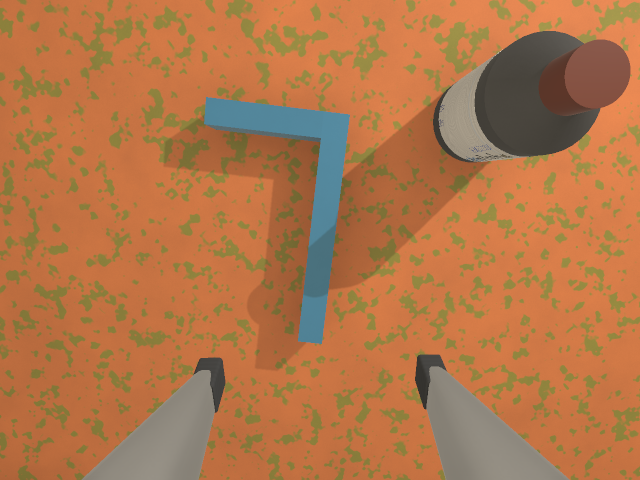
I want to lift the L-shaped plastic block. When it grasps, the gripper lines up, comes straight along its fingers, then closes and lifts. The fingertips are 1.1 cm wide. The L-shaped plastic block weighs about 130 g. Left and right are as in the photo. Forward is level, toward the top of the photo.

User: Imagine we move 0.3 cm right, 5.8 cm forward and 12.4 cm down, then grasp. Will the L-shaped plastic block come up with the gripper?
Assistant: No.
